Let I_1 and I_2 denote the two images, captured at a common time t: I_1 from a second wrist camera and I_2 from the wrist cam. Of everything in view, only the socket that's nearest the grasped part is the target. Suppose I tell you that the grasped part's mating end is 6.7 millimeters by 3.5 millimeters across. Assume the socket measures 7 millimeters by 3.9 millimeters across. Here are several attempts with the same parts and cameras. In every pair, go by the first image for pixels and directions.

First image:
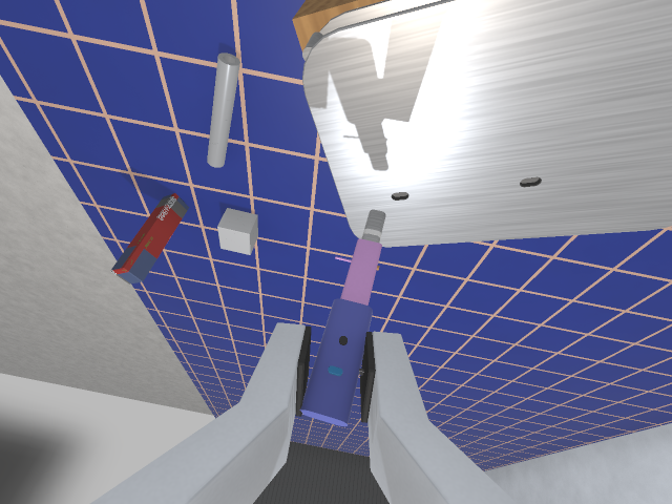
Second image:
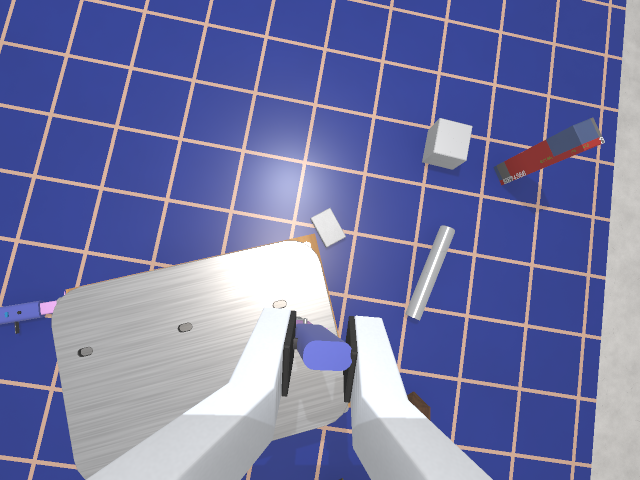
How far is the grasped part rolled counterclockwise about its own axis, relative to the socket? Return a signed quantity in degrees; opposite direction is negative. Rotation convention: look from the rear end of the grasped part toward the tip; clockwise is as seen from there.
-18
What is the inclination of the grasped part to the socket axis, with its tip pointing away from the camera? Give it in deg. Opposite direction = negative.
-2
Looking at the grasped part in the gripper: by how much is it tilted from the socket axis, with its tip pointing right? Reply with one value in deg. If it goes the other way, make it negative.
+6

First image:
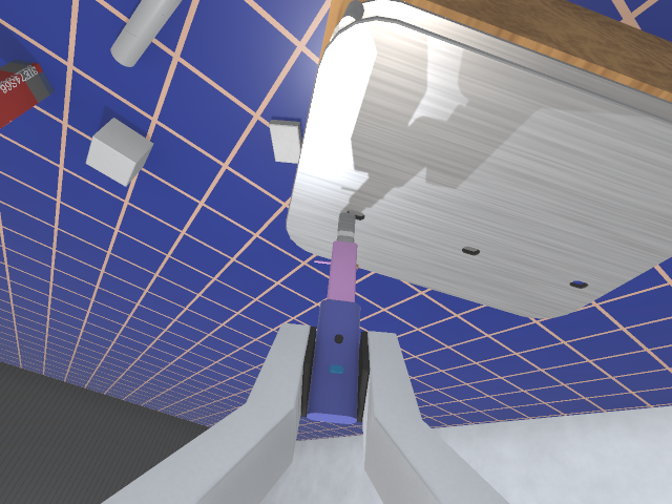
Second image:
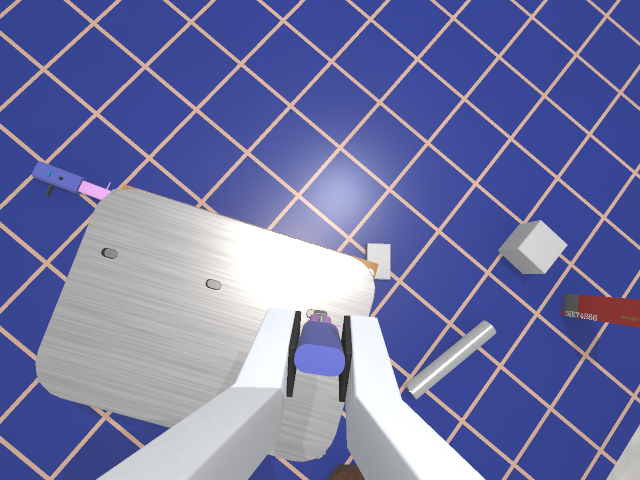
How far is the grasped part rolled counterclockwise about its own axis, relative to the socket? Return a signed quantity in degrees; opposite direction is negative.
+9
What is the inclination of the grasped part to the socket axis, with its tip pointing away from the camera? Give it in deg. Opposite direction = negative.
+2
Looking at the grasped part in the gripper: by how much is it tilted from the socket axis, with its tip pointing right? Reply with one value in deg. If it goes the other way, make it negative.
-5

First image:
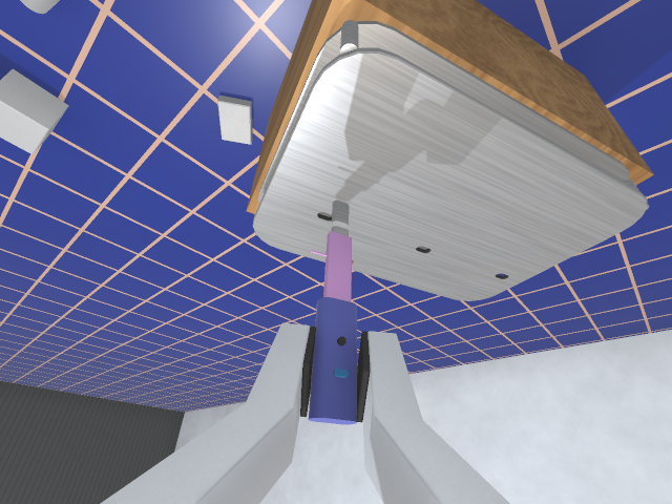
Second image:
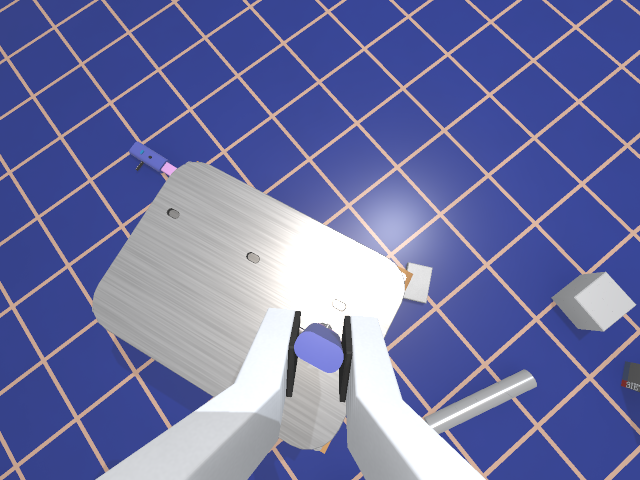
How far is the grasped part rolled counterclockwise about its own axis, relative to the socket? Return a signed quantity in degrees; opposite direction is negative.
+1
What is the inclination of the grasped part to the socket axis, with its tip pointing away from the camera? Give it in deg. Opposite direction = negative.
0
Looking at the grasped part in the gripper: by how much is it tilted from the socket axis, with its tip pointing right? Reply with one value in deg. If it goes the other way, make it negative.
0

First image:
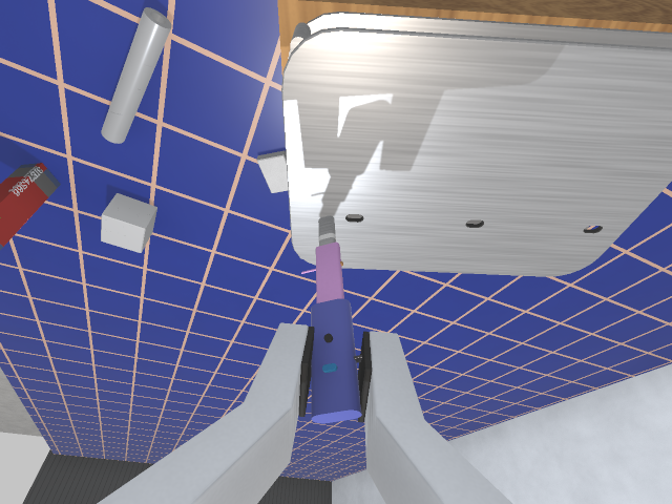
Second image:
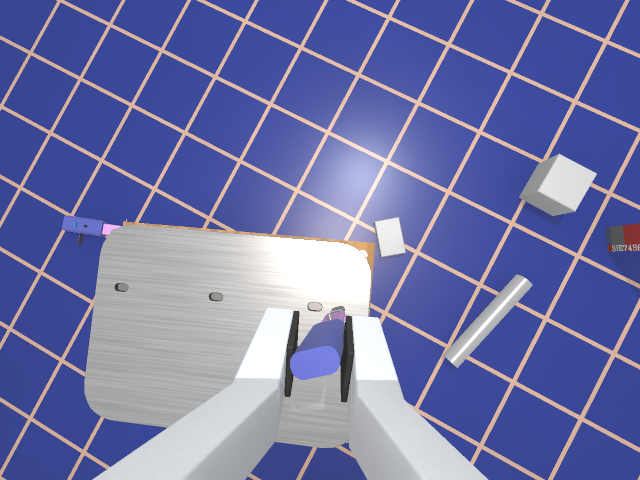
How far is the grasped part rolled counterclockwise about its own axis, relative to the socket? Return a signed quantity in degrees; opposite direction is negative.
+20
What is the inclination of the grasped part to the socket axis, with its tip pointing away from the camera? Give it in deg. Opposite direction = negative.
+1
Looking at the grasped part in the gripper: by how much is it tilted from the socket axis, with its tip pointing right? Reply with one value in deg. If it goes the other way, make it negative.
-4
